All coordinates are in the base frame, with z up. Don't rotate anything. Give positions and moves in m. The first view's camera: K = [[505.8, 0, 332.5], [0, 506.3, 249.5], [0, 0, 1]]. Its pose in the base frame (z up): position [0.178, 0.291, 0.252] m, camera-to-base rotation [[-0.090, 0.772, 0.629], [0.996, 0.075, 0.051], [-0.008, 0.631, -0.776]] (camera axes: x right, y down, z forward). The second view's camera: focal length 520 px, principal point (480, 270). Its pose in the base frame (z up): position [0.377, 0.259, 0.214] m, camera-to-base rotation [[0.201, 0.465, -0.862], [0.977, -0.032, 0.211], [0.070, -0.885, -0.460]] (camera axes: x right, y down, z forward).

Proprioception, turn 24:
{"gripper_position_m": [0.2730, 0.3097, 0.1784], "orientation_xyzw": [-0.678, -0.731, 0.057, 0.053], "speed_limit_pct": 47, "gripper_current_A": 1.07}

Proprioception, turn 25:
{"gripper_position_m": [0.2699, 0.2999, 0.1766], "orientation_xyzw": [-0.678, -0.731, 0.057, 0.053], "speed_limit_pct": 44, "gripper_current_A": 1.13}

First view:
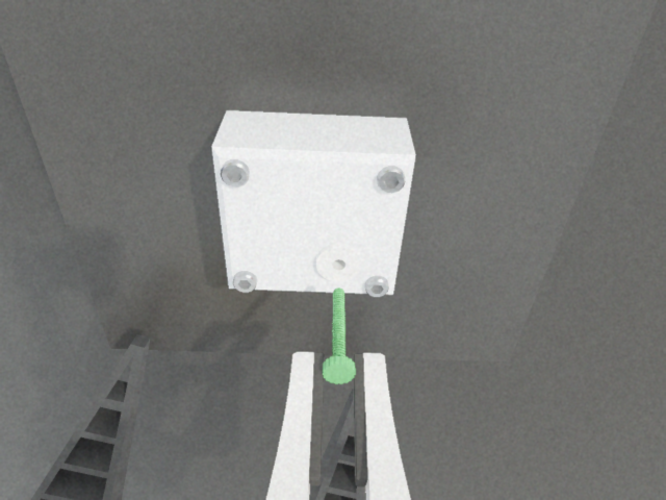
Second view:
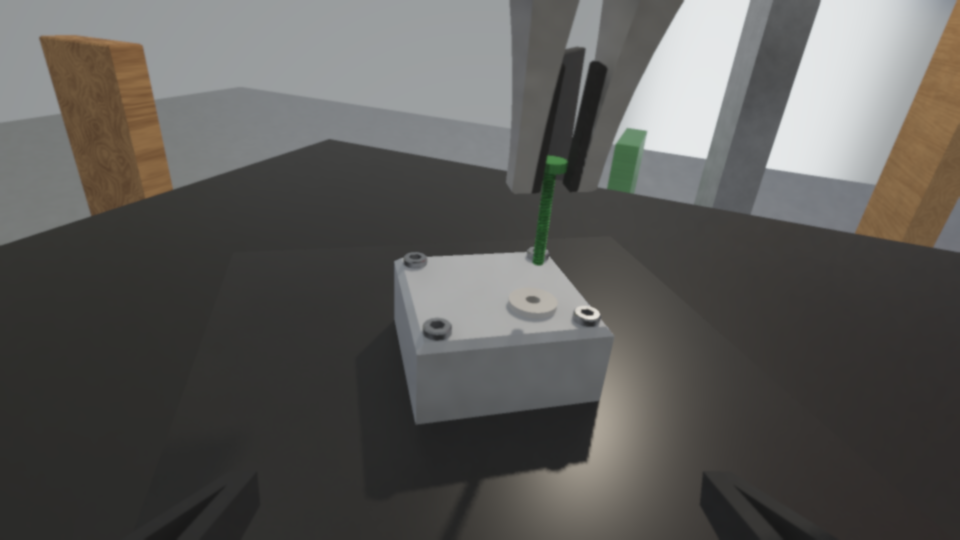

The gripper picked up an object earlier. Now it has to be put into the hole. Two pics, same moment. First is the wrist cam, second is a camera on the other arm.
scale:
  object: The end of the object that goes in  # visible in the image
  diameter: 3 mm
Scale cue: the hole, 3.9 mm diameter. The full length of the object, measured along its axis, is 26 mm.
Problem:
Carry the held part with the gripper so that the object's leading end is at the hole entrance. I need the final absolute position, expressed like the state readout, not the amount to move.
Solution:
[0.2699, 0.3000, 0.1661]

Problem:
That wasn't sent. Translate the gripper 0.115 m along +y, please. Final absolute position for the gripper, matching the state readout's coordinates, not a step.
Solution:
[0.2699, 0.4149, 0.1766]

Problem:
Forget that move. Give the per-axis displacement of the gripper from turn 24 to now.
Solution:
[-0.0031, -0.0098, -0.0018]
